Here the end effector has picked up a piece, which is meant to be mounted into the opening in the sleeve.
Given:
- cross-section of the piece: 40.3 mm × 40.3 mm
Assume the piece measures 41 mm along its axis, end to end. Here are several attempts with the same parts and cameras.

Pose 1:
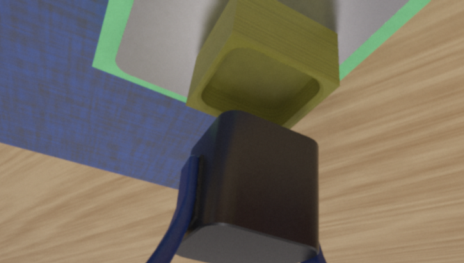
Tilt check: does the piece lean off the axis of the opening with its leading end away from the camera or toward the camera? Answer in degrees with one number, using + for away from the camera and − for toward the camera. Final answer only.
0
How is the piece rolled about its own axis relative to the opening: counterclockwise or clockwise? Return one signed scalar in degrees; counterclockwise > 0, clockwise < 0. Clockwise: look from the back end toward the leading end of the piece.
0

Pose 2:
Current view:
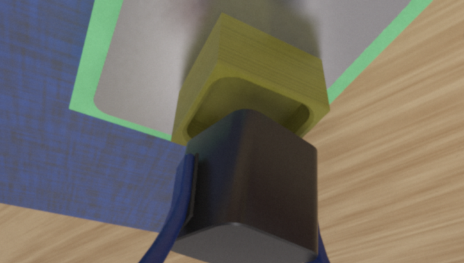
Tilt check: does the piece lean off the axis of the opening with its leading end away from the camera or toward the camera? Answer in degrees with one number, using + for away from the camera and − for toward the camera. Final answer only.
-6
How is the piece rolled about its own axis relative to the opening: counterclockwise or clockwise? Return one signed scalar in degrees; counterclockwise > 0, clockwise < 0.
-13

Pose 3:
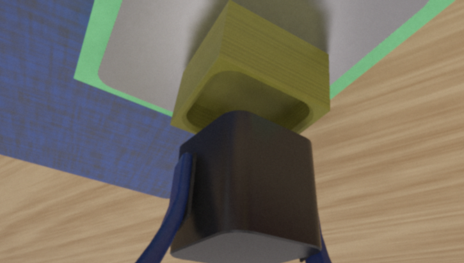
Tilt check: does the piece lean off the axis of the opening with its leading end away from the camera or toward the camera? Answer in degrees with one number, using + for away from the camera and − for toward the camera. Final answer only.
-3
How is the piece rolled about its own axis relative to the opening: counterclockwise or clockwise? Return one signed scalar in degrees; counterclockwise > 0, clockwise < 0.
-9

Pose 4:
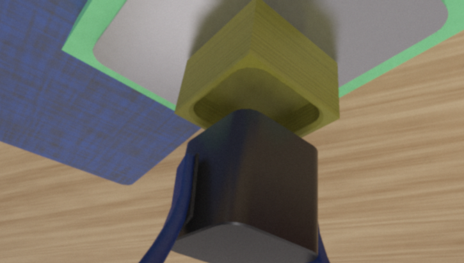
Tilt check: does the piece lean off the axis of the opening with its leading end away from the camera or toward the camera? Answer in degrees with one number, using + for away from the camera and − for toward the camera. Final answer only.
0
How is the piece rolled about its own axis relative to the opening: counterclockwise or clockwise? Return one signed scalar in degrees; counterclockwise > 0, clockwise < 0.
0

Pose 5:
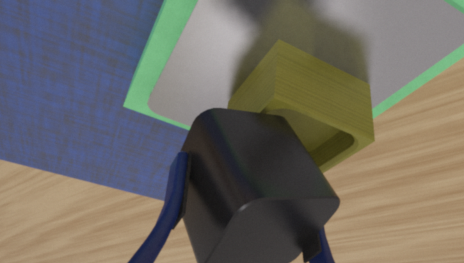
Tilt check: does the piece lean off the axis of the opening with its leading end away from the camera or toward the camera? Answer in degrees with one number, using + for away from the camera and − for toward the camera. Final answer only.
12
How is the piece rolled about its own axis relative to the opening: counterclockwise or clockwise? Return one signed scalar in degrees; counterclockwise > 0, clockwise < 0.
0

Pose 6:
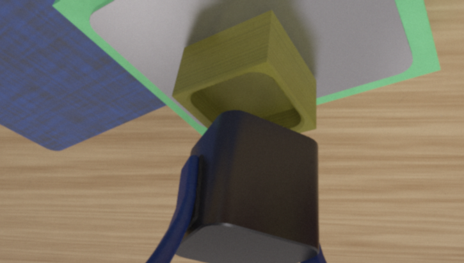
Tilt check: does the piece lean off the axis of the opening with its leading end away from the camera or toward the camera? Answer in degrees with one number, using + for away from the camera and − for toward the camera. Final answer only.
0
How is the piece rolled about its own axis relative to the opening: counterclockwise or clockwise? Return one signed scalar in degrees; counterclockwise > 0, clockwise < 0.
31

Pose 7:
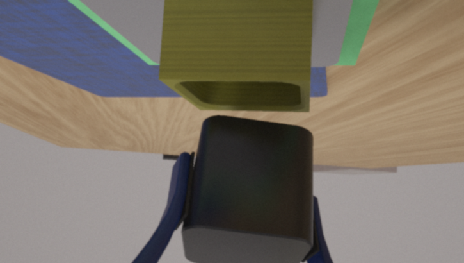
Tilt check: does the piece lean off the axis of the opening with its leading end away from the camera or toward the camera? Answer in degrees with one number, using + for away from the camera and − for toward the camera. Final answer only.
26
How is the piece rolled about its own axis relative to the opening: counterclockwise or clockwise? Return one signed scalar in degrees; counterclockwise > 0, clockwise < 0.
-13
